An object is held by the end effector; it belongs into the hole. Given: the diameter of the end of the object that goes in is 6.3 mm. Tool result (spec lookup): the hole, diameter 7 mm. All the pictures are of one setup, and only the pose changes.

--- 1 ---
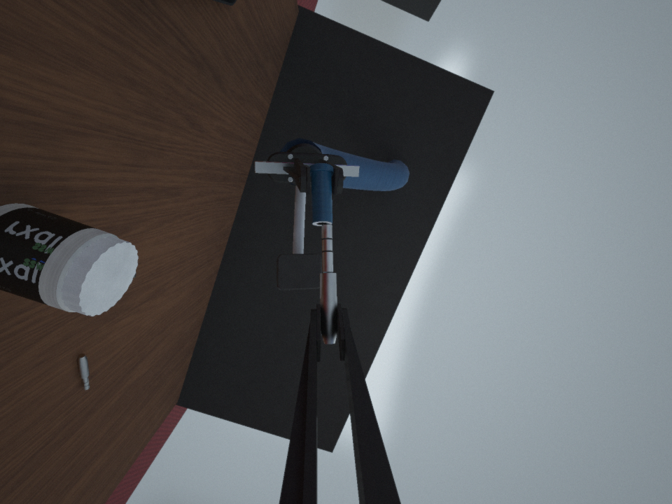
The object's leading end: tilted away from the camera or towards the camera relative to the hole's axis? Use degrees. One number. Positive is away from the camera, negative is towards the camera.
0
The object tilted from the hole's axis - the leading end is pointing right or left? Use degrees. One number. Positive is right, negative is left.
0
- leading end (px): (326, 224)
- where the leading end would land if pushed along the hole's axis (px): (326, 223)
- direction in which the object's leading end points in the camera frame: [-0.03, -0.99, 0.13]

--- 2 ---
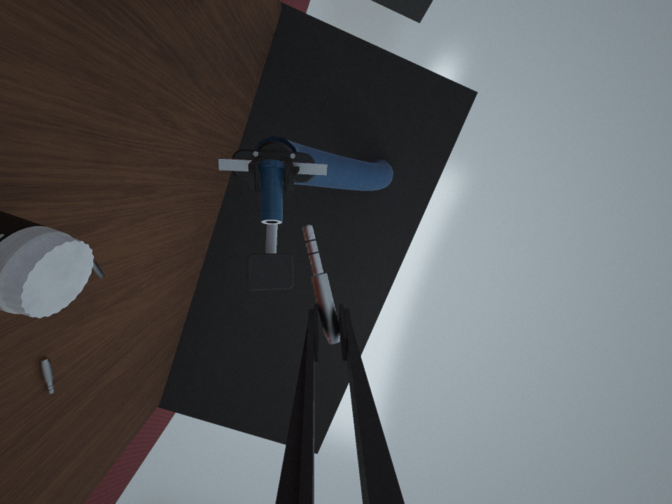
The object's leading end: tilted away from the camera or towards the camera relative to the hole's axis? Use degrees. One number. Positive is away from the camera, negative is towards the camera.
-4
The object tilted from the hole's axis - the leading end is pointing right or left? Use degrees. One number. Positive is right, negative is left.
-13
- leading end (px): (306, 225)
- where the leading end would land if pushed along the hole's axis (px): (306, 222)
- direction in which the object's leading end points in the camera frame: [-0.23, -0.97, 0.04]

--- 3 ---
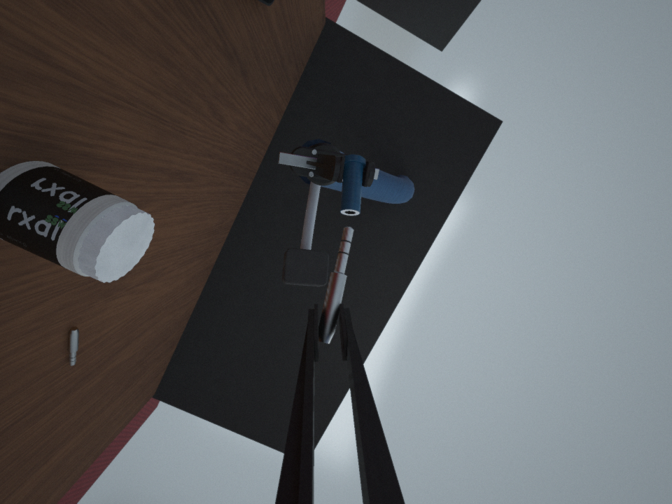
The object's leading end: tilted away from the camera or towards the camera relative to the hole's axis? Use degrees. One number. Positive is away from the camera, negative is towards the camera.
3
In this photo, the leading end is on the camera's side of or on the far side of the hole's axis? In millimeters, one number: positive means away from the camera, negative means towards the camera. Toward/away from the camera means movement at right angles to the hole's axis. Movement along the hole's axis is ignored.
1.9
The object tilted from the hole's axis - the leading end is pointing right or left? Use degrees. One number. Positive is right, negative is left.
8
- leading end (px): (349, 227)
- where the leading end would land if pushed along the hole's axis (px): (350, 213)
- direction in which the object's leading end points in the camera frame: [0.22, -0.95, 0.22]

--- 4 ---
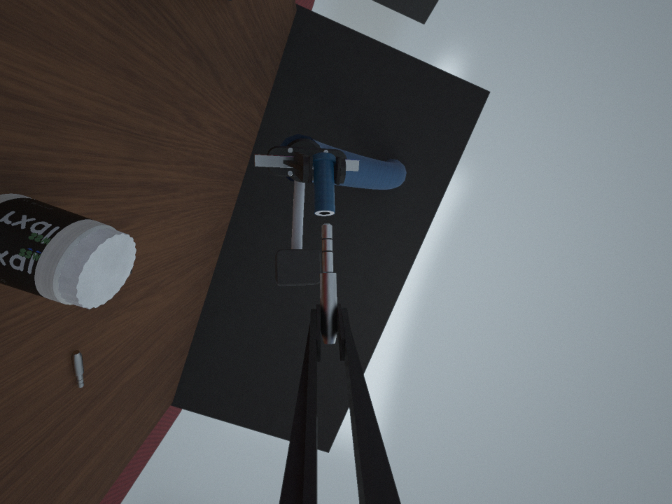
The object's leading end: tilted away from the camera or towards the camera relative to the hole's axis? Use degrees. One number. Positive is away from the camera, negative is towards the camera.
0
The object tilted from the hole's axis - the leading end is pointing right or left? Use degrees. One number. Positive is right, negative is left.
0
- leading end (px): (326, 224)
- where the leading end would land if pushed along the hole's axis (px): (326, 214)
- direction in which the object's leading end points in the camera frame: [-0.03, -0.99, 0.15]

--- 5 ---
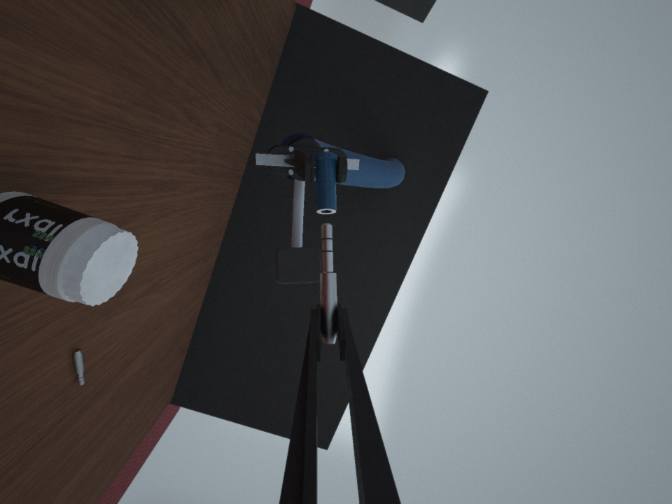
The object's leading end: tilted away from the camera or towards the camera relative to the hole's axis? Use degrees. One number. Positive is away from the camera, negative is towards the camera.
0
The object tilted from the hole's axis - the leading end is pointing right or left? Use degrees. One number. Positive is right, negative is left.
0
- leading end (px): (326, 224)
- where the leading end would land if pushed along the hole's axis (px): (326, 211)
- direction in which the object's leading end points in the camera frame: [-0.03, -0.99, 0.13]
